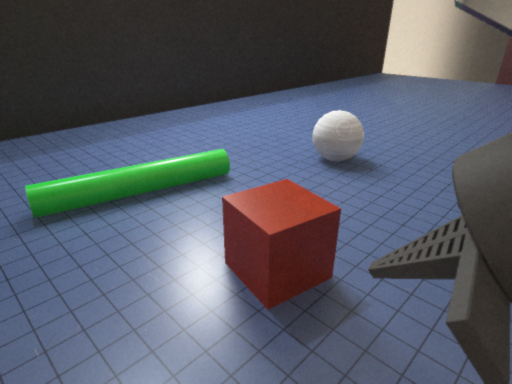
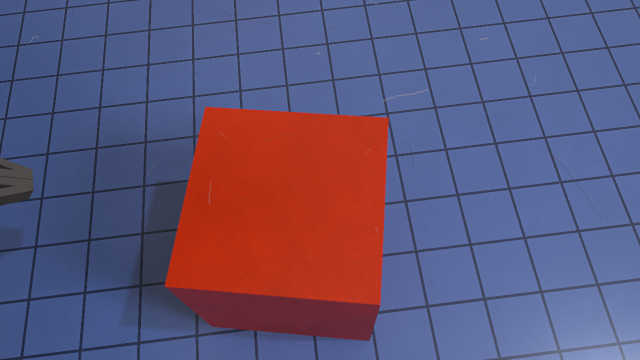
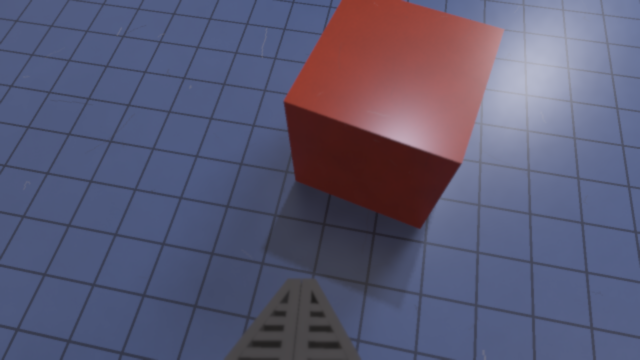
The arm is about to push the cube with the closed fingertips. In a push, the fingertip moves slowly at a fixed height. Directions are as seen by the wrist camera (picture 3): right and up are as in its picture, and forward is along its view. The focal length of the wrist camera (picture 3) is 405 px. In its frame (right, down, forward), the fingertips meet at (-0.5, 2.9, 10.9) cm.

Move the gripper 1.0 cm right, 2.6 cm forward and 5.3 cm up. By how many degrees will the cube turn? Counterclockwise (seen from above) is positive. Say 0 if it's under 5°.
-9
